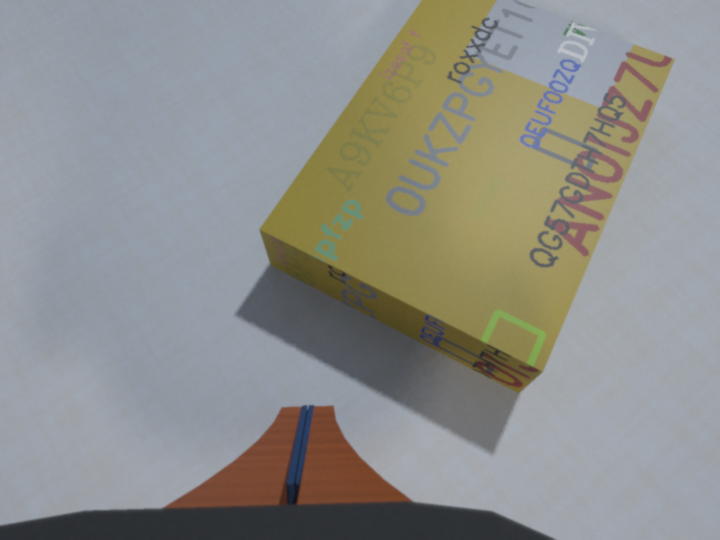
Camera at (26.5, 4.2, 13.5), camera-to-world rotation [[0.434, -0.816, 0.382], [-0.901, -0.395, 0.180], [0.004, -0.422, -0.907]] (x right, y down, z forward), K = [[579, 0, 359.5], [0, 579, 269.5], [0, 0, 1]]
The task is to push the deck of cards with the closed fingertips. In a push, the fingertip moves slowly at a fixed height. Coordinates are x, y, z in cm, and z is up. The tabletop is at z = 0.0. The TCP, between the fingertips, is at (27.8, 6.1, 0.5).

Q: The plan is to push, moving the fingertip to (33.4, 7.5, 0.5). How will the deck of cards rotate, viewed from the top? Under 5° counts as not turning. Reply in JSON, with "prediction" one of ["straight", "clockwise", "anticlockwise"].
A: {"prediction": "clockwise"}
